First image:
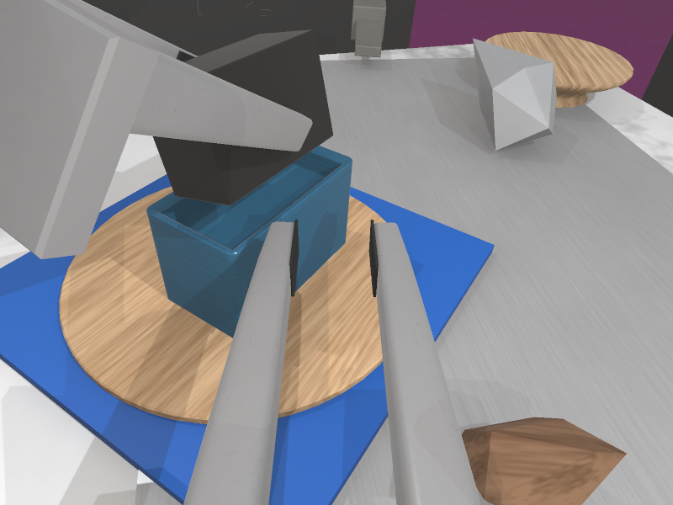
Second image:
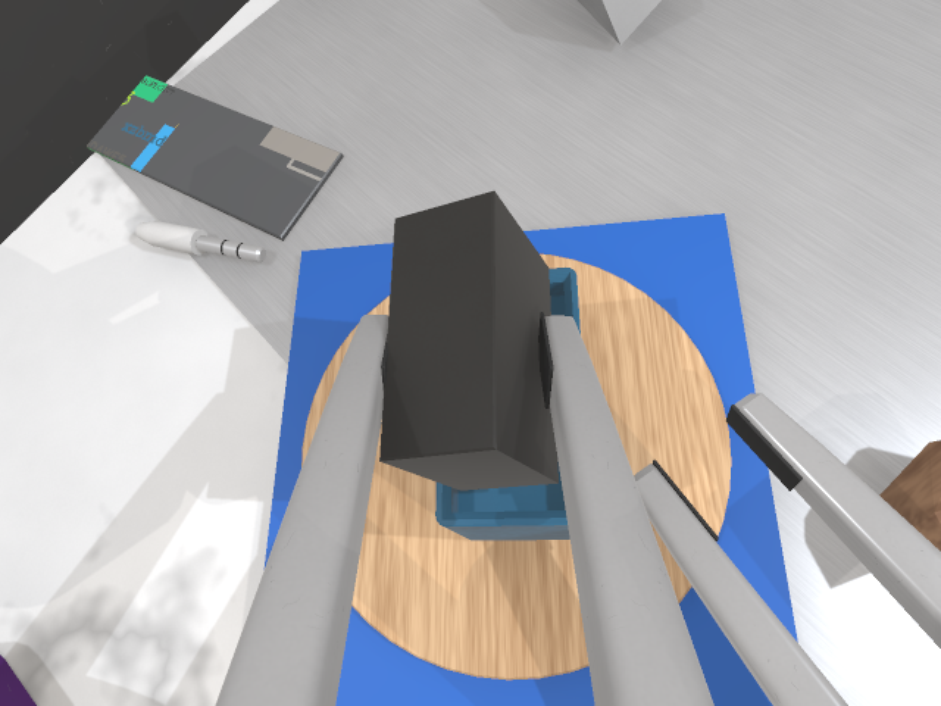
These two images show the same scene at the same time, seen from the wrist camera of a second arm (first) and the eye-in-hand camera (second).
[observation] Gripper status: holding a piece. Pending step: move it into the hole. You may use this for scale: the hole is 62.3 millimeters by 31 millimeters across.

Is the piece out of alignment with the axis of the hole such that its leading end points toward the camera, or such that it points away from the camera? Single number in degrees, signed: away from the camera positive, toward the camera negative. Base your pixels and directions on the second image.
-5.4
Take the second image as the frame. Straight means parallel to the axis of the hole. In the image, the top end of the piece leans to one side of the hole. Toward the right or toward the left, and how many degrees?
Toward the left, 14.6°
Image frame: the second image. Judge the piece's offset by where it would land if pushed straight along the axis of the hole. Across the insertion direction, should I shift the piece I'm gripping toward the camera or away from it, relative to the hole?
I should shift it toward the camera.
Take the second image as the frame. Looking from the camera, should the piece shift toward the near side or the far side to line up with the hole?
Near side
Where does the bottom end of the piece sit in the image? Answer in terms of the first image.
[259, 164]
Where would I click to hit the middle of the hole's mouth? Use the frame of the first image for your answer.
[258, 181]
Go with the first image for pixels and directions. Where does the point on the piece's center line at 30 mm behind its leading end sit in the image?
[236, 76]
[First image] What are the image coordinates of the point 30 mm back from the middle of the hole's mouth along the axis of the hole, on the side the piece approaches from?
[253, 101]
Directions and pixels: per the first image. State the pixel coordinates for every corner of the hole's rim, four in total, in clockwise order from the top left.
[159, 207], [277, 134], [342, 159], [231, 245]
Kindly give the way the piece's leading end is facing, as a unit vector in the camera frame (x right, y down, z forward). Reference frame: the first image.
[0.17, 0.83, 0.53]
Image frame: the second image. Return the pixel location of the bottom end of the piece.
[507, 375]
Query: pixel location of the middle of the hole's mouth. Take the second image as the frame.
[509, 388]
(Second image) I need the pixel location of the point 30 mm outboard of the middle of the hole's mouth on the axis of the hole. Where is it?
[494, 346]
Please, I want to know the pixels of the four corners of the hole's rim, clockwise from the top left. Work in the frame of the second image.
[453, 286], [563, 278], [576, 509], [449, 511]
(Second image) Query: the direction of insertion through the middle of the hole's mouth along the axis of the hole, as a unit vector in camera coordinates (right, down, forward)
[0.17, 0.36, 0.92]
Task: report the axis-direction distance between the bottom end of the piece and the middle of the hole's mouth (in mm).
6.4 mm
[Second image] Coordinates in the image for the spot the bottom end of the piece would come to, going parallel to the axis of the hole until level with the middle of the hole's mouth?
[509, 383]
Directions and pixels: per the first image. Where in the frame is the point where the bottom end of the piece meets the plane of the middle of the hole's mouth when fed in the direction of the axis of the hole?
[260, 180]
